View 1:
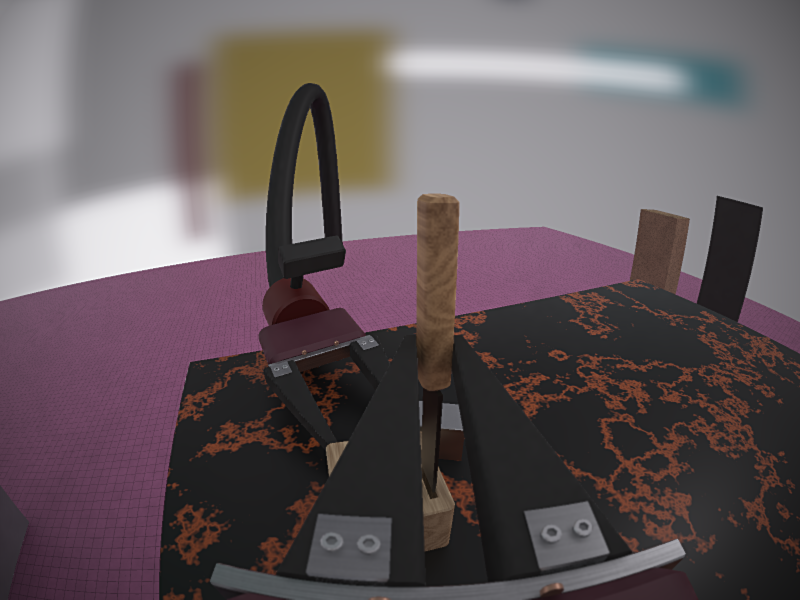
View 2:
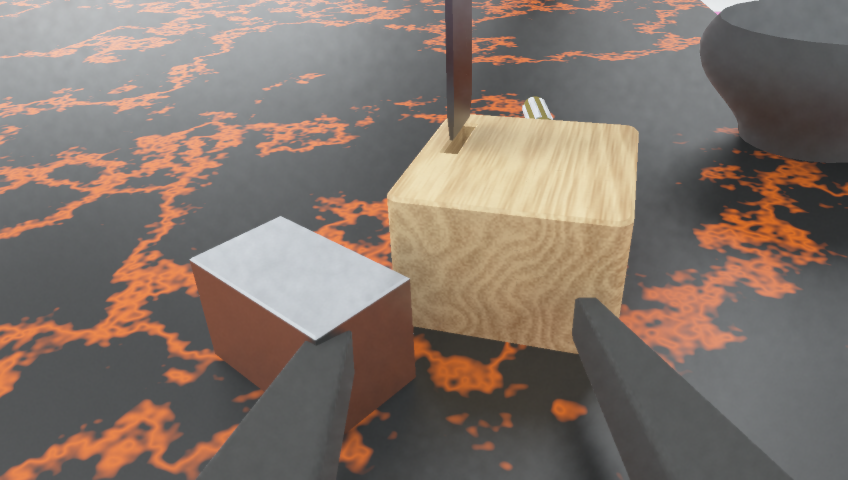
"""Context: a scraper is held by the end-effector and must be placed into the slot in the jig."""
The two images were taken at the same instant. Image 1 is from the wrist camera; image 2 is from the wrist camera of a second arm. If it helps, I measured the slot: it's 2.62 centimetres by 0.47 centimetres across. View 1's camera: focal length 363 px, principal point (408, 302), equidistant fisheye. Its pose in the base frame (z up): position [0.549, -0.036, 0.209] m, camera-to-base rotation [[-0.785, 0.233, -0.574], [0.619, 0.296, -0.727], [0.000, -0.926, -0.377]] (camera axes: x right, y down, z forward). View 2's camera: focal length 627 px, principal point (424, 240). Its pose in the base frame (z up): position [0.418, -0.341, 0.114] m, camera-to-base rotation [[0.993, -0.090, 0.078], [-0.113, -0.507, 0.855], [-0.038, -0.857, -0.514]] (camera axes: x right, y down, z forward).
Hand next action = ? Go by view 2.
It's lined up and straight, so guide it straight in.
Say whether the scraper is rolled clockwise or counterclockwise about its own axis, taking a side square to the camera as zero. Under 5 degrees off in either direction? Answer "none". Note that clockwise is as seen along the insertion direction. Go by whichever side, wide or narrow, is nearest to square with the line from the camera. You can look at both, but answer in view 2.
clockwise
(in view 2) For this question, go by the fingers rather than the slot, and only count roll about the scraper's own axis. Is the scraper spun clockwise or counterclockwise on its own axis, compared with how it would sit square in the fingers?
counterclockwise
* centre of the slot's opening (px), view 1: (427, 481)
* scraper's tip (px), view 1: (428, 478)
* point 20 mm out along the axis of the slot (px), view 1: (428, 459)
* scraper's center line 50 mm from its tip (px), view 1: (431, 416)
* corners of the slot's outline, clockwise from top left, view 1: (418, 467), (425, 465), (438, 496), (430, 498)
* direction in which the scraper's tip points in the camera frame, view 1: [0.00, 0.93, 0.38]
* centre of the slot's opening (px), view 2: (459, 137)
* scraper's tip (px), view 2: (460, 127)
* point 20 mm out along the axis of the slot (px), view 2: (459, 79)
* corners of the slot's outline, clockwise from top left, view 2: (462, 123), (475, 124), (456, 152), (442, 151)
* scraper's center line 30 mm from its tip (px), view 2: (459, 37)
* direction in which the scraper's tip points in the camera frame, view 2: [0.04, 0.86, 0.51]
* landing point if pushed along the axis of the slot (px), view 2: (460, 136)
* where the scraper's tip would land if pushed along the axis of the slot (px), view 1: (427, 481)
